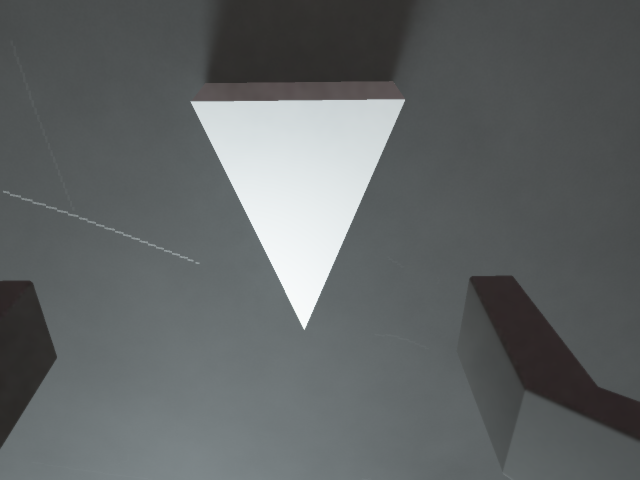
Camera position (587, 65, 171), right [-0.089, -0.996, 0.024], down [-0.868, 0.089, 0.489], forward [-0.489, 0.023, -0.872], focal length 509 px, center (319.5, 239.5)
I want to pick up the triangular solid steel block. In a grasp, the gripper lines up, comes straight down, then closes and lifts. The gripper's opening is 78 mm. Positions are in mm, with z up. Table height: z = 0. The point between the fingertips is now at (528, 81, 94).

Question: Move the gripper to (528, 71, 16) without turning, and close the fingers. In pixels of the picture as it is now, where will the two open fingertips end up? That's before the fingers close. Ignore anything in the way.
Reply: (183, 164) and (425, 163)

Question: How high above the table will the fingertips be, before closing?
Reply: 16 mm

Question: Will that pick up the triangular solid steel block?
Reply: Yes.
